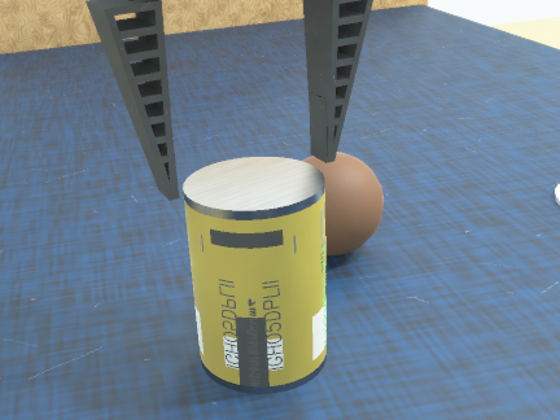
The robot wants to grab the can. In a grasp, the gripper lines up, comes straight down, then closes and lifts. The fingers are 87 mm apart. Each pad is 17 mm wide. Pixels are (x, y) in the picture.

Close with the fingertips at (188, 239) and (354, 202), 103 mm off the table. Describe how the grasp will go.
It slips out as the fingers close.
